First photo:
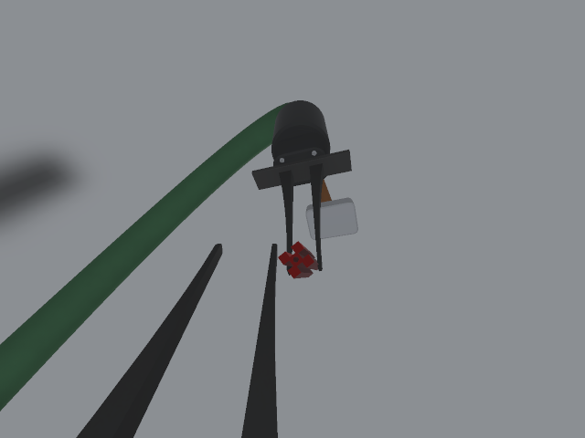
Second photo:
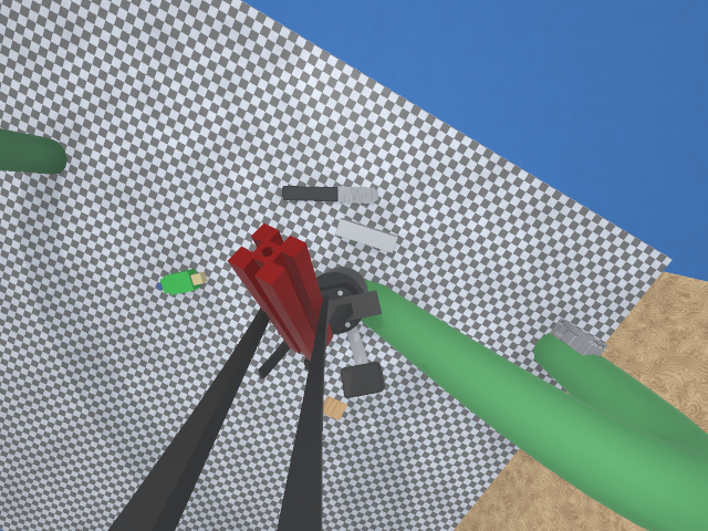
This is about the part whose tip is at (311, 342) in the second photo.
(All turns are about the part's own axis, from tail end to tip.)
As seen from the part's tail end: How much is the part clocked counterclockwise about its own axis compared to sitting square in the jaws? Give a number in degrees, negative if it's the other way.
-30
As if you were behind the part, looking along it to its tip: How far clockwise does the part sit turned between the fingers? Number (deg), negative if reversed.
30
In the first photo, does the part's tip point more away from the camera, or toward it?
toward
